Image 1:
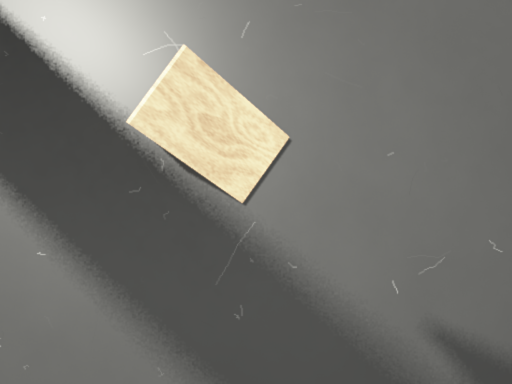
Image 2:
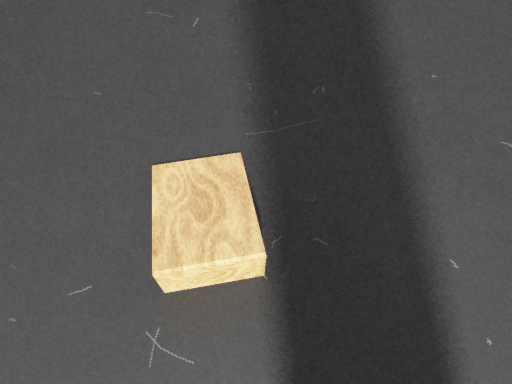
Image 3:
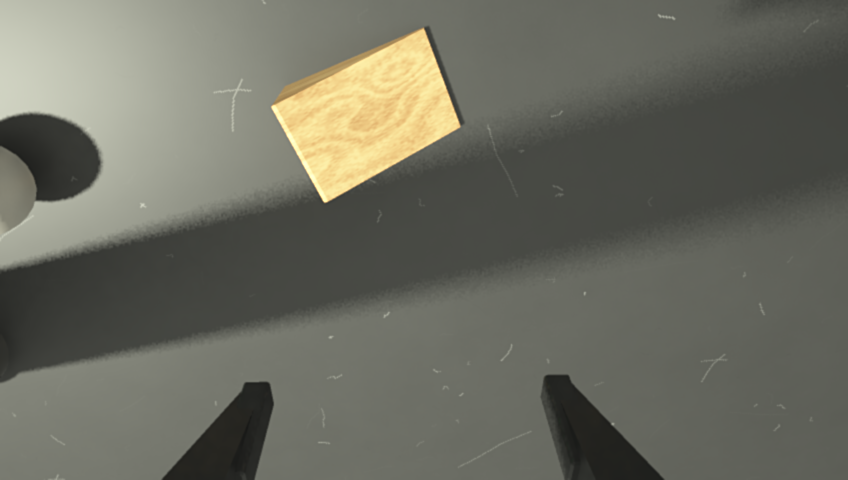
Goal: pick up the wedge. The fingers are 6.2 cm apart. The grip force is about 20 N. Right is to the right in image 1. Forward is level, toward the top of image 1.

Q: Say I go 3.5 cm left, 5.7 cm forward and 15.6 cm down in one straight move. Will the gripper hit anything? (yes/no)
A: no
